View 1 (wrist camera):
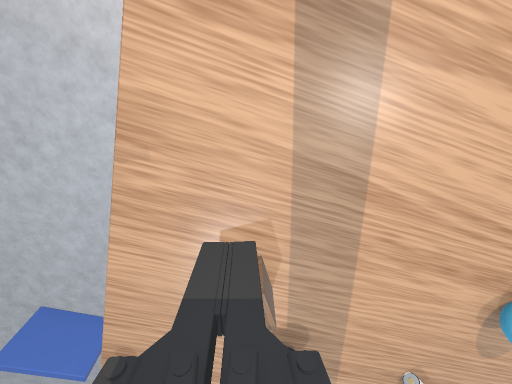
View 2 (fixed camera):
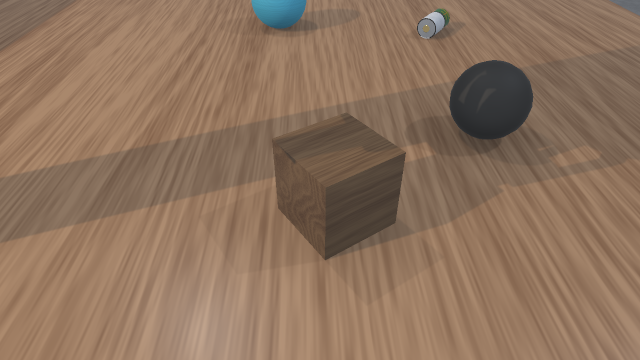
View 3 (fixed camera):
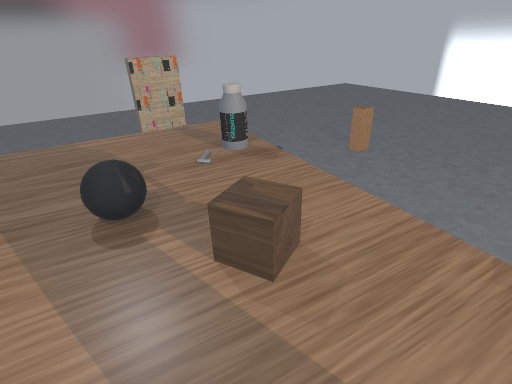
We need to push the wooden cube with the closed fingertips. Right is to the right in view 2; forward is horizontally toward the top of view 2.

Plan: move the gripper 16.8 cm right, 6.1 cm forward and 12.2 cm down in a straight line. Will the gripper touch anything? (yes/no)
yes
